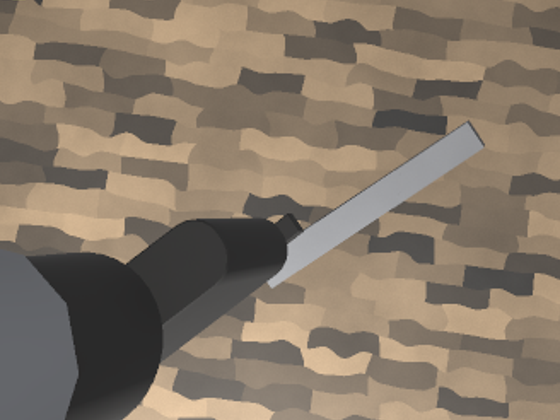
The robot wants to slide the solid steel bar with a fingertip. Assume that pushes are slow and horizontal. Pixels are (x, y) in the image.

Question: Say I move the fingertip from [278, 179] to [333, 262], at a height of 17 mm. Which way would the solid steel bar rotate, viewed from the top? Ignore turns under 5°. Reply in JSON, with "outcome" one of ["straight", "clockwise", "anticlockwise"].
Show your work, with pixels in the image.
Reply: In the image, it goes mostly down.
The center of mass is at [373, 201].
The push's line passes left of the center of mass.
Pushing down, left of the center of mass, turns it counterclockwise.
Answer: {"outcome": "anticlockwise"}
